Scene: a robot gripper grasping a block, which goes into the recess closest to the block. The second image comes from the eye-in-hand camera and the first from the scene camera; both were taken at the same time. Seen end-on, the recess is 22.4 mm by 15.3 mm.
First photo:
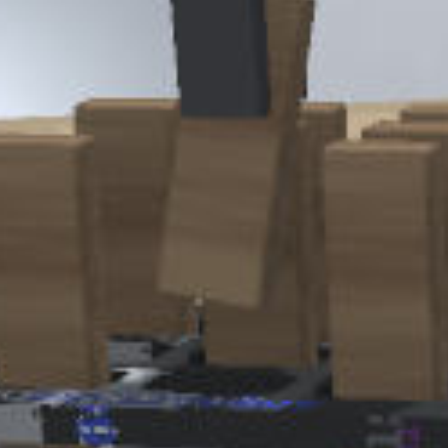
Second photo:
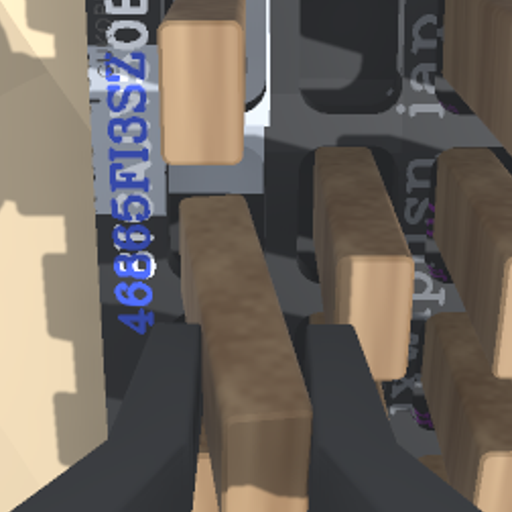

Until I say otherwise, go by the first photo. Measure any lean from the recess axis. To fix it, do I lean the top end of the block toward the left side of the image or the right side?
Left side
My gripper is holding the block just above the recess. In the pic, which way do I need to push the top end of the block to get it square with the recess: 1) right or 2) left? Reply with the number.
2
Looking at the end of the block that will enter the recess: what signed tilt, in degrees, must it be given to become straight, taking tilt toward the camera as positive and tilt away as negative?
-6°
